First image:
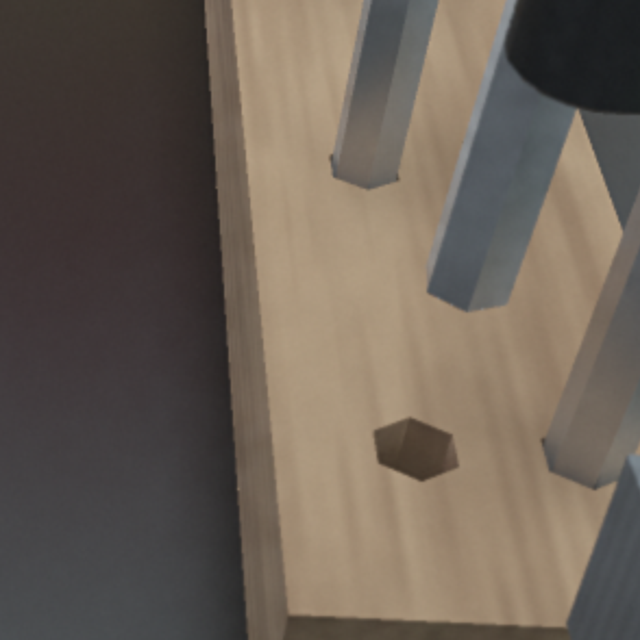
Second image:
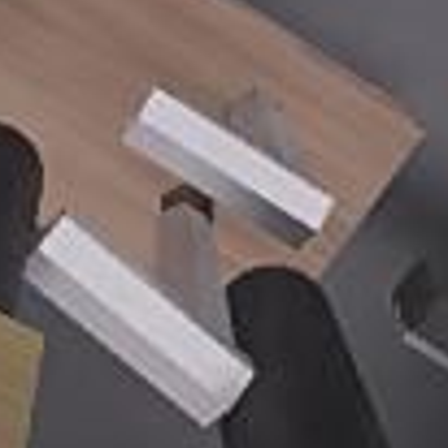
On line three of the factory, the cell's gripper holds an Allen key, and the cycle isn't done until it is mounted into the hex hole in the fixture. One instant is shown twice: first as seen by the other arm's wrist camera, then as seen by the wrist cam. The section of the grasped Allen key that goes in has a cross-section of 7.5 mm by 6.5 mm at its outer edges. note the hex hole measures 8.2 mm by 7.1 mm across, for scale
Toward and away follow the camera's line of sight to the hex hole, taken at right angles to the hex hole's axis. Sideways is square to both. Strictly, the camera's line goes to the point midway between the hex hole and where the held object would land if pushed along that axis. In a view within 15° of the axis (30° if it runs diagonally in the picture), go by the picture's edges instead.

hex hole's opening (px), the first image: (415, 448)
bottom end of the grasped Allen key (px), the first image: (464, 289)
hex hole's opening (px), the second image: (187, 210)
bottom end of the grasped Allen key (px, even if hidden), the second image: (181, 230)
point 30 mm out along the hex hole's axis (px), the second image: (197, 281)
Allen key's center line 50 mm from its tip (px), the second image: (195, 364)
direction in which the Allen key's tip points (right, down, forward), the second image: [0.07, -0.18, 0.98]
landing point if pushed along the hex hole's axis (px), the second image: (178, 196)
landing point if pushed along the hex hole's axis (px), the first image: (422, 432)
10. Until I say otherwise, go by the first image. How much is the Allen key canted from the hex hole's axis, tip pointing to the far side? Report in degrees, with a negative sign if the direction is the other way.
-2
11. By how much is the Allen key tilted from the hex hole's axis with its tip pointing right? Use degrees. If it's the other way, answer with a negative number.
-1
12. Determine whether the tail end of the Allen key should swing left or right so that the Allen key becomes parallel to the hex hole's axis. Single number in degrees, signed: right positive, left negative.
-1
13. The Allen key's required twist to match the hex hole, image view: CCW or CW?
CCW
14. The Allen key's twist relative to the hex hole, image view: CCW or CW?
CW
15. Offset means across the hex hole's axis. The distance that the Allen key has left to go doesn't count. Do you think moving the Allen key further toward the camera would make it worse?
No
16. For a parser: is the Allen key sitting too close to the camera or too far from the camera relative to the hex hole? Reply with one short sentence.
It is too far from the camera.
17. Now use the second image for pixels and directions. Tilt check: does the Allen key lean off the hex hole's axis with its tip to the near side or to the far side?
far side
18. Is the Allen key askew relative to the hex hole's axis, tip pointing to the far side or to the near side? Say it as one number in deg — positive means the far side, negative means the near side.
3
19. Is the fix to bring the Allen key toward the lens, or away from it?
Away from the lens, 2.0 mm.
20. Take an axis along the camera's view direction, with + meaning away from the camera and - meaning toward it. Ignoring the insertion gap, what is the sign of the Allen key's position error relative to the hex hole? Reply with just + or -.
-
